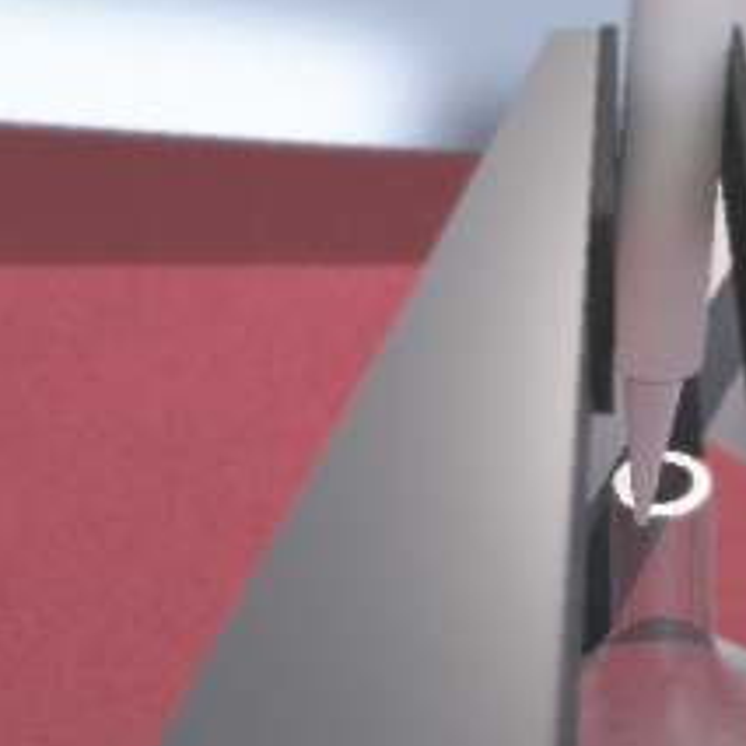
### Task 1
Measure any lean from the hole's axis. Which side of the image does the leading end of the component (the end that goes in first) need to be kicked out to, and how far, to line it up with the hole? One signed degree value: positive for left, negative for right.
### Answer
-4°

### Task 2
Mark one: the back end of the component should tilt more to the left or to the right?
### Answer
left

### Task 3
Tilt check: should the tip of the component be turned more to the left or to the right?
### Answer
right

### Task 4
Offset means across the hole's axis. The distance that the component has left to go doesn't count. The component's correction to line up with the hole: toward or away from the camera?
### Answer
Away

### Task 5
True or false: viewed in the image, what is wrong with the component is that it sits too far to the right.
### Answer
False
